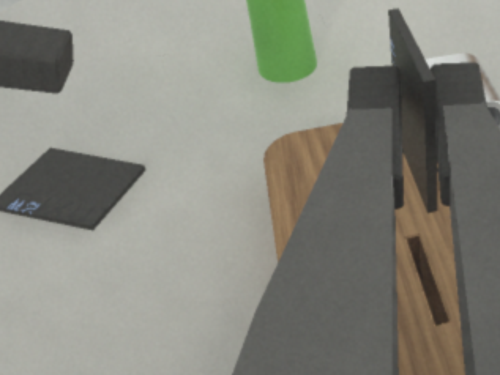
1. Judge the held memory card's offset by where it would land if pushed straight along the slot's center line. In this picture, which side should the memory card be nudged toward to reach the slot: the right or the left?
It should be nudged toward the right.

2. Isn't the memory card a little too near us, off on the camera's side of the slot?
No

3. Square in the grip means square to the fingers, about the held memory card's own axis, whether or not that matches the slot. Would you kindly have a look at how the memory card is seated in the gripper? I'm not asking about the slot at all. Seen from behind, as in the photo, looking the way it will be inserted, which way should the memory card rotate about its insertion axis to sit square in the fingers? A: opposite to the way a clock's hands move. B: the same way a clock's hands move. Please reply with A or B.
B

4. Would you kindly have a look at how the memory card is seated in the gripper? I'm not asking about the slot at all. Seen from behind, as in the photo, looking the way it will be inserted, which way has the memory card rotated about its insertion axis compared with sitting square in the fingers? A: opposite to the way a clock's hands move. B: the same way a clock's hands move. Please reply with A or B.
A
